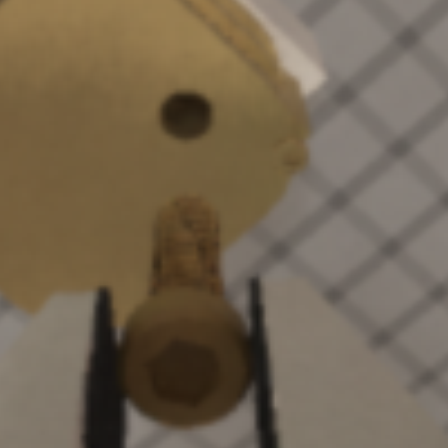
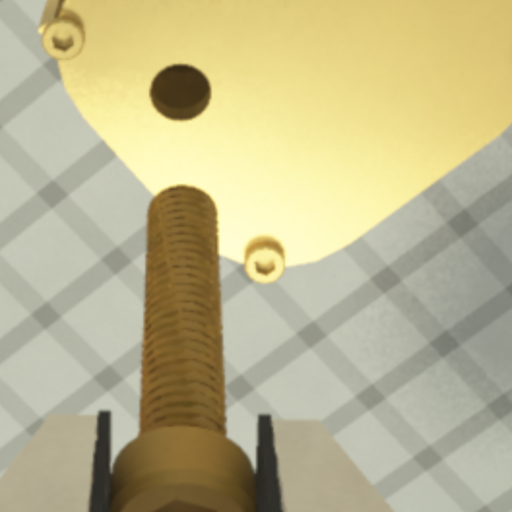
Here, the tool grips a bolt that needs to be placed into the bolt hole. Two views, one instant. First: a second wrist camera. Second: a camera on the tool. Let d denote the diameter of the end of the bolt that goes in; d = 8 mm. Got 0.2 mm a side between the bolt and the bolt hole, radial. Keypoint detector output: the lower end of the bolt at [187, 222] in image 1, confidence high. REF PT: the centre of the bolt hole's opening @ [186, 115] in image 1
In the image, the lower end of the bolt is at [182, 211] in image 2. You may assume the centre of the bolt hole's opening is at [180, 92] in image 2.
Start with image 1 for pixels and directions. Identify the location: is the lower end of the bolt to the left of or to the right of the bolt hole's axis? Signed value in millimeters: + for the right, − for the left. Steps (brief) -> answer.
Tip at [187, 222], bolt hole at [186, 115]
Gap along the axis ≈ 33.4 mm
Pushed straight in, it lands at [185, 110]
Its miss has a component of 0.3 px to the left
Scale that way ≈ 6.59 px/mm
Offset = 0.3 / 6.59 = 0.0 mm
So: 0.0
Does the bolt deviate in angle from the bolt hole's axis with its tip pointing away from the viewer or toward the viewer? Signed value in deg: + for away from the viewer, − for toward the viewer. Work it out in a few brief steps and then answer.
Tip at [187, 222]
30 mm back along its center line: [185, 320]
If it were straight, that would be at [189, 373]
The difference has a component of 48.9 px toward the viewer
At about 7.91 px/mm, that's 48.9 / 7.91 = 6.2 mm
Its tail end leans asin(6.2 / 30) = 12° that way, so its tip points away from the viewer
So: 12
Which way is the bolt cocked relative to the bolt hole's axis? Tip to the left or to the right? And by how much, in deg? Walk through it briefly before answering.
Tip at [187, 222]
30 mm back along its center line: [185, 320]
If it were straight, that would be at [189, 373]
The difference has a component of 2.6 px to the left
At about 9.96 px/mm, that's 2.6 / 9.96 = 0.3 mm
Its tail end leans asin(0.3 / 30) = 1° that way, so its tip points to the right
So: 1 degree right
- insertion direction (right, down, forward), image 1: [0.00, -0.51, 0.86]
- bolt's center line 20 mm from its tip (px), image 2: [182, 341]
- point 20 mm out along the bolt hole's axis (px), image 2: [181, 153]
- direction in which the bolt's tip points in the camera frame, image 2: [0.03, -0.47, 0.88]
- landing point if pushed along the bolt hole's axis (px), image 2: [180, 99]
